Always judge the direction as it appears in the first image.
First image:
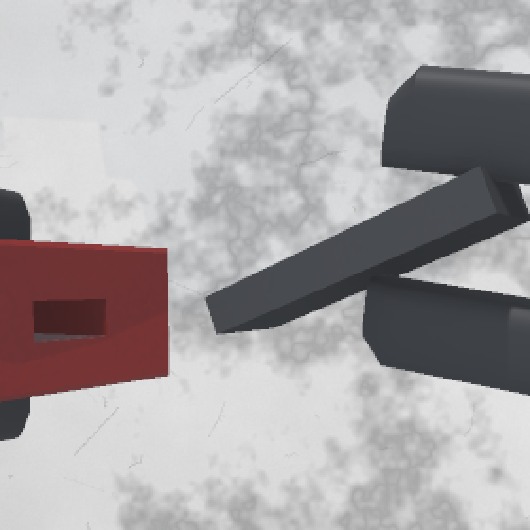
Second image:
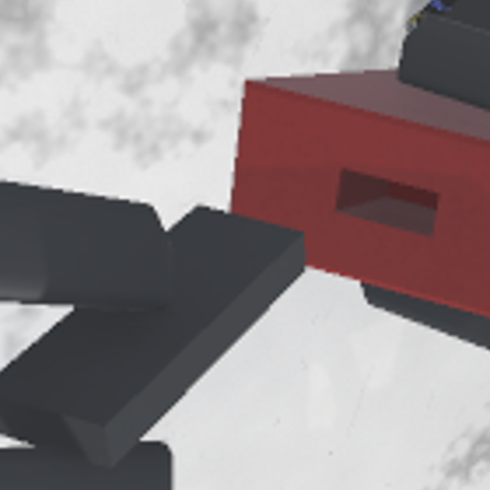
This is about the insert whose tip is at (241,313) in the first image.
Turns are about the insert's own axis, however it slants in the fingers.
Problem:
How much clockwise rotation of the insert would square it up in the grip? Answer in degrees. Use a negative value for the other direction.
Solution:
-17
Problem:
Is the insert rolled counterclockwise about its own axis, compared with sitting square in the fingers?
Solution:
no
